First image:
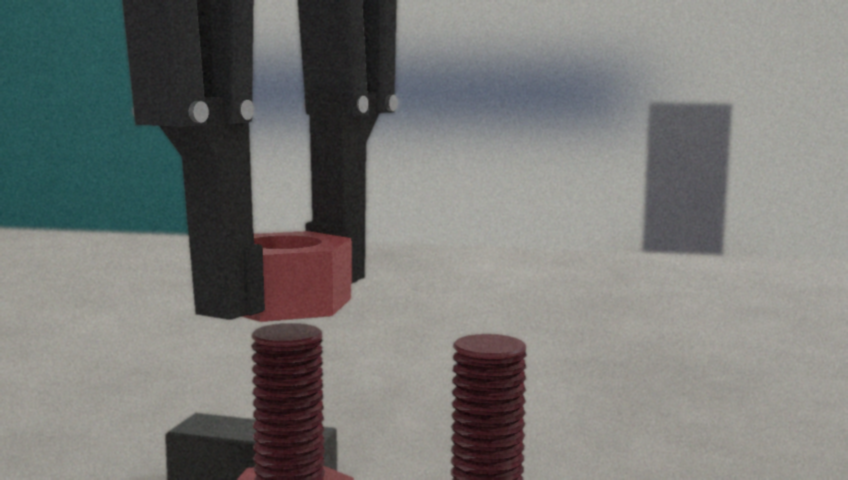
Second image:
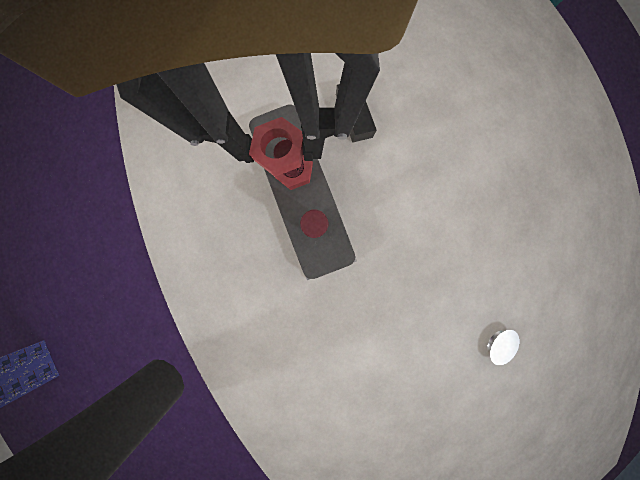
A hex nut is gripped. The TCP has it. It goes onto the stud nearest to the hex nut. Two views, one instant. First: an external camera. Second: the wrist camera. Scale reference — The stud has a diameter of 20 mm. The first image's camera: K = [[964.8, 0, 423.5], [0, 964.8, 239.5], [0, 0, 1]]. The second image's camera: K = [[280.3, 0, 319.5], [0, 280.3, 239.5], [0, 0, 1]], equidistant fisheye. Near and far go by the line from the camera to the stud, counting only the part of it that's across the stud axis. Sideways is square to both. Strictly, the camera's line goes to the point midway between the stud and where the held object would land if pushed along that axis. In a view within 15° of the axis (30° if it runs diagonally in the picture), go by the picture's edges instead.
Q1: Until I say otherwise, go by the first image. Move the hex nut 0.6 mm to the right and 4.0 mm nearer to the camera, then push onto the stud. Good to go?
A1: No. That move goes the wrong way. Move the hex nut 0.6 mm to the right and 4.0 mm further from the camera. Then guide it straight on.
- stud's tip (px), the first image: (286, 331)
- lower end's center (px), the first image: (284, 305)
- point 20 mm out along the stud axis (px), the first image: (285, 259)
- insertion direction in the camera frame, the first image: [-0.01, 0.98, 0.17]
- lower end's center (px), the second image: (279, 151)
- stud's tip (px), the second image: (286, 151)
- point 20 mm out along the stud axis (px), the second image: (282, 142)
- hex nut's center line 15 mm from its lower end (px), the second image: (276, 144)
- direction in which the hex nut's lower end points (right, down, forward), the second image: [0.00, -0.02, 1.00]
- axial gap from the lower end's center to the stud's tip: 8.4 mm
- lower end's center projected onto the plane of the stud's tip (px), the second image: (281, 154)
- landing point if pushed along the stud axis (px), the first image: (284, 335)
